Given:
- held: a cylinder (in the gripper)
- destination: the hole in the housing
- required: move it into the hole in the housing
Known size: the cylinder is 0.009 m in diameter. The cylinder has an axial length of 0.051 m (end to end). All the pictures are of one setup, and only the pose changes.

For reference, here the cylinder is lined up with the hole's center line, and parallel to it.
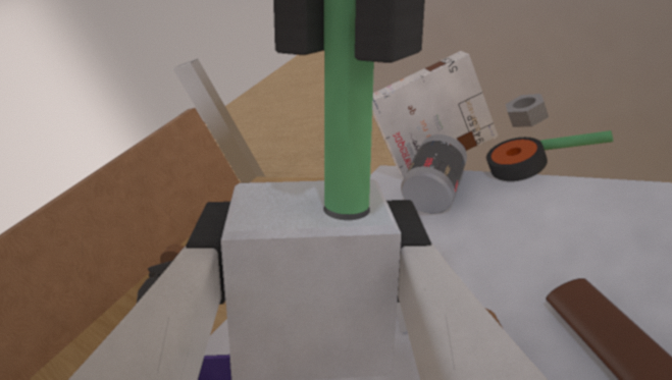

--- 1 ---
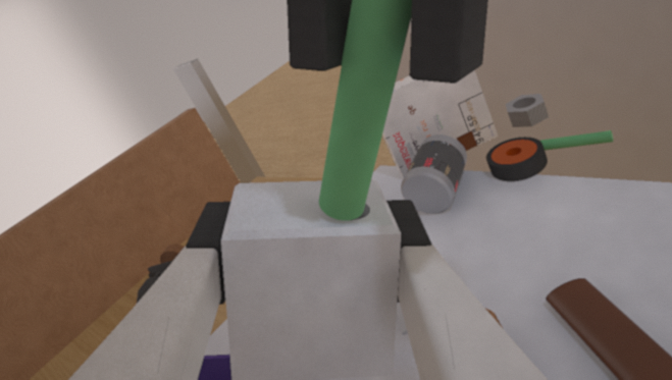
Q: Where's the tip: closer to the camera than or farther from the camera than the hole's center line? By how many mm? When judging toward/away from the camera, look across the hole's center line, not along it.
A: closer, 2.0 mm

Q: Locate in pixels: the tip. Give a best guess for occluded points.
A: [341, 203]

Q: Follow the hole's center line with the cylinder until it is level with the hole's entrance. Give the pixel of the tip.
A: [341, 213]

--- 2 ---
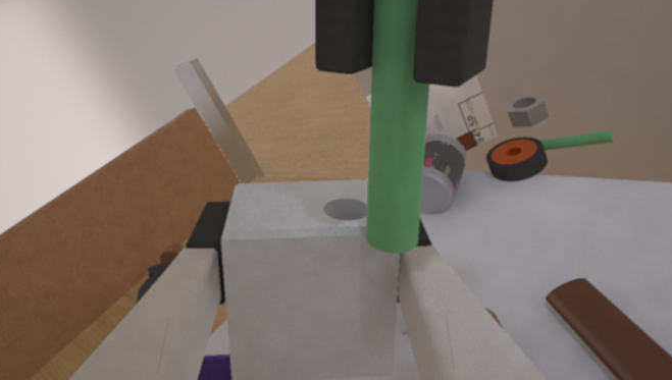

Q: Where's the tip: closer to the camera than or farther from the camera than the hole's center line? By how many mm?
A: closer, 10.8 mm

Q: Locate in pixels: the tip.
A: [391, 238]

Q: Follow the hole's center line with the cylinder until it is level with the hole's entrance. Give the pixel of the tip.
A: [391, 239]

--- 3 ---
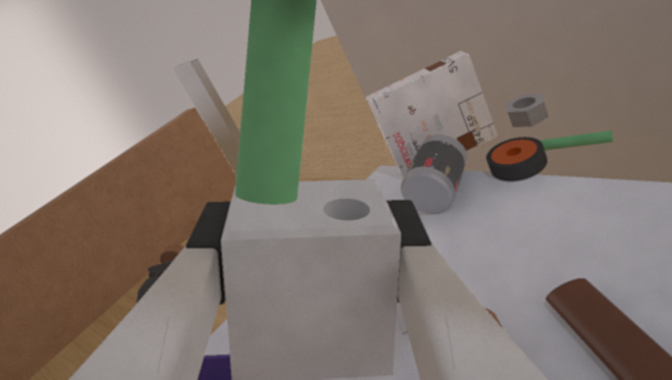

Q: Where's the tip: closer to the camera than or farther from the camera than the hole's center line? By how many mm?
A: closer, 22.5 mm

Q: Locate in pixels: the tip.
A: [266, 195]

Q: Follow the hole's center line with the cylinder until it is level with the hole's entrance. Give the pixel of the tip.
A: [269, 278]

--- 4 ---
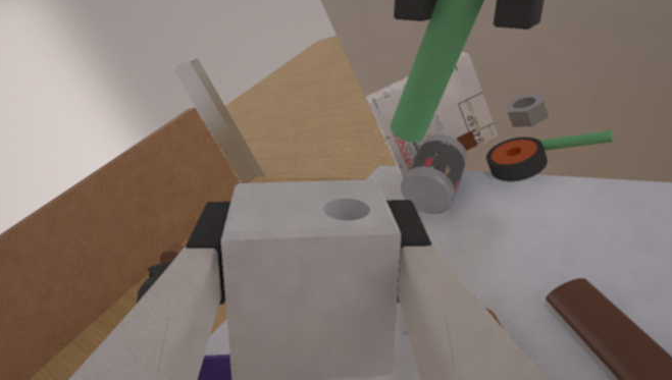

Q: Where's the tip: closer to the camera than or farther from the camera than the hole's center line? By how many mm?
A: farther, 29.1 mm

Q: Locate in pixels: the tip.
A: [407, 131]

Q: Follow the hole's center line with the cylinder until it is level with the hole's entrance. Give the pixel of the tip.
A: [405, 159]

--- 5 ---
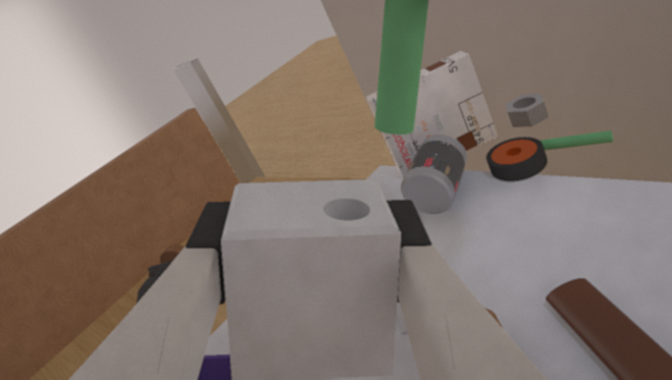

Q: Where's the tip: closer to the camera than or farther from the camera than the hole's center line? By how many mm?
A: farther, 19.1 mm

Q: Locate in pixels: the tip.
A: [394, 127]

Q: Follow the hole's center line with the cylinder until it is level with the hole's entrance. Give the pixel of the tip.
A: [391, 173]

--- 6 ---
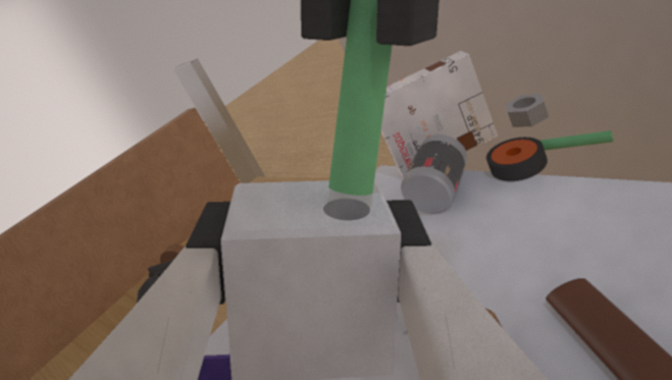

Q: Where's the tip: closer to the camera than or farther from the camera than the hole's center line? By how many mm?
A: farther, 1.5 mm

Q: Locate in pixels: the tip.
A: [350, 189]

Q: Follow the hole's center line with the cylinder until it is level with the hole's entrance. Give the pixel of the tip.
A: [350, 205]

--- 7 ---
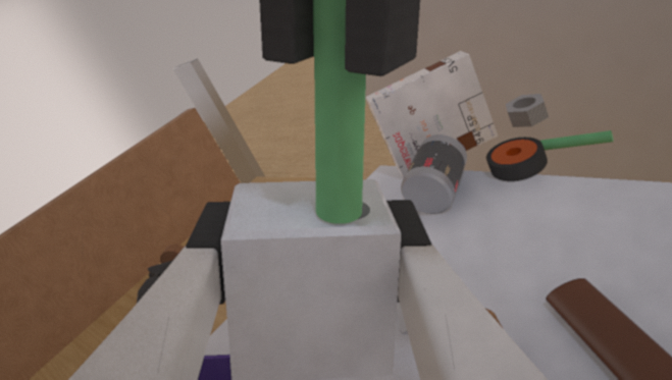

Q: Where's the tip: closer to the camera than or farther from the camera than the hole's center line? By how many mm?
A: closer, 2.4 mm

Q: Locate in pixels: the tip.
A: [338, 211]

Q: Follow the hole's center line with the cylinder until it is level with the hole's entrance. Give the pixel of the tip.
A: [338, 214]
